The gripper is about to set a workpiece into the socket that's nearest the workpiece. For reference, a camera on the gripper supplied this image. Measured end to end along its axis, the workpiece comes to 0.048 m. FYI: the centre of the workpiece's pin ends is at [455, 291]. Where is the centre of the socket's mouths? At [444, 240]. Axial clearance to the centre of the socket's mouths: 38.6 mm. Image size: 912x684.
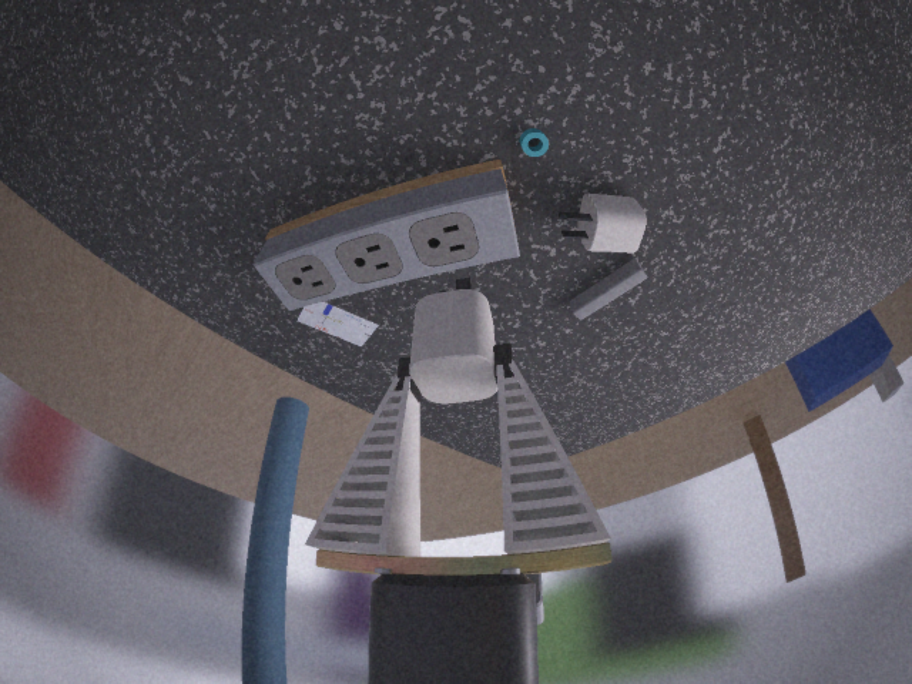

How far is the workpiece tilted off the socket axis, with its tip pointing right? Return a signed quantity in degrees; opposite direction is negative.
1.3
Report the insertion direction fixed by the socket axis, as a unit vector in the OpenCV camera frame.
[-0.02, -0.78, 0.63]
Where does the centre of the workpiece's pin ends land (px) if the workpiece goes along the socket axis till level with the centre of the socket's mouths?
[453, 241]
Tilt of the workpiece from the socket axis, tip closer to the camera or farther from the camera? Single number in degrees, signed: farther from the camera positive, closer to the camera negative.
-0.4
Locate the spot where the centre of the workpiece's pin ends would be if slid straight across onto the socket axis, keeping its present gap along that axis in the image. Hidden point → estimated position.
[444, 290]
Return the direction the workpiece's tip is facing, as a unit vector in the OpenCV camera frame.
[0.00, -0.78, 0.62]
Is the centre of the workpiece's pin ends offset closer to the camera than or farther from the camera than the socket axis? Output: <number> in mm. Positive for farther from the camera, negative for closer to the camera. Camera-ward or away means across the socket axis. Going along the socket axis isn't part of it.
0.8
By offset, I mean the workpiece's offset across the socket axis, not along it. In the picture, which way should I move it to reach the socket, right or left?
left
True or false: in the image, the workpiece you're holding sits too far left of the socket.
False
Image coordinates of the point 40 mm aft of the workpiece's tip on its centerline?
[455, 364]
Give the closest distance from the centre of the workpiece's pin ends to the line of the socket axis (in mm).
5.0 mm
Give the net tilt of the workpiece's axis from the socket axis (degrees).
1.4°
